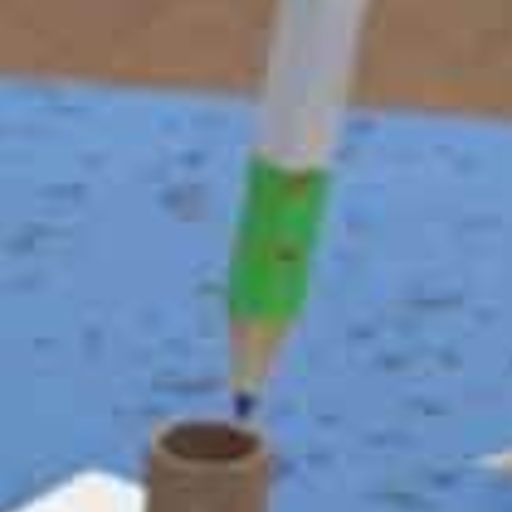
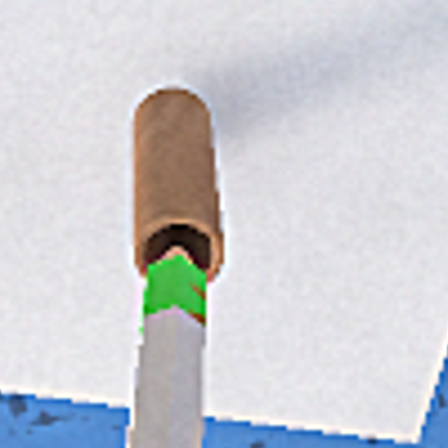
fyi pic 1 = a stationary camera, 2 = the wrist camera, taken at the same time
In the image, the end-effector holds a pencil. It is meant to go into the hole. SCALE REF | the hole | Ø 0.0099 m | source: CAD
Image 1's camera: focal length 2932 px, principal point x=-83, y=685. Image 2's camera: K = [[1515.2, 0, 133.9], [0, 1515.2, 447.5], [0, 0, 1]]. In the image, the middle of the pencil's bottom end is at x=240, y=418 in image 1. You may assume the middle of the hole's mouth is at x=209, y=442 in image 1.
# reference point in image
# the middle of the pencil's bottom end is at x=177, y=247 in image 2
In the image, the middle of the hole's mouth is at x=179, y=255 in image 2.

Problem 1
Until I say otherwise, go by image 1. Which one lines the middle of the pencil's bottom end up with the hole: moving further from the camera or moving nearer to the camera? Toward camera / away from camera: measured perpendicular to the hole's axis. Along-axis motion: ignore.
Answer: further
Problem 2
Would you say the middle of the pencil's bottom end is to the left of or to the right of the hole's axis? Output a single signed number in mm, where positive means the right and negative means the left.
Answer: 3.1
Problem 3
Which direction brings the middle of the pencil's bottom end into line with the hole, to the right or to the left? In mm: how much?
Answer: 3.1 mm left
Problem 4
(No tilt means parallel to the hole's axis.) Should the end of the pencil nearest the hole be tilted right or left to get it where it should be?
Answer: right
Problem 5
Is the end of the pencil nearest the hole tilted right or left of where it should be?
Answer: left
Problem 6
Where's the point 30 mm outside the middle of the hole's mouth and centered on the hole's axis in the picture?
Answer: x=223, y=166
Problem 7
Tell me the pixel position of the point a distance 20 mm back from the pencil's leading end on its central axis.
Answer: x=276, y=237
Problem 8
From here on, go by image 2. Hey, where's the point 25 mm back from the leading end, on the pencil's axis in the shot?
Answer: x=172, y=325
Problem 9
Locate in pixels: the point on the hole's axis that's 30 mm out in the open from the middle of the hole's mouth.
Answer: x=185, y=373
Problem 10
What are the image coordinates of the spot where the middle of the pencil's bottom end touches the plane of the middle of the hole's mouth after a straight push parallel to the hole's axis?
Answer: x=176, y=235
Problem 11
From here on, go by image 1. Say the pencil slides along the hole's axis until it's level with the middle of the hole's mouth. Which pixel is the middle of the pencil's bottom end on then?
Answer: x=239, y=448
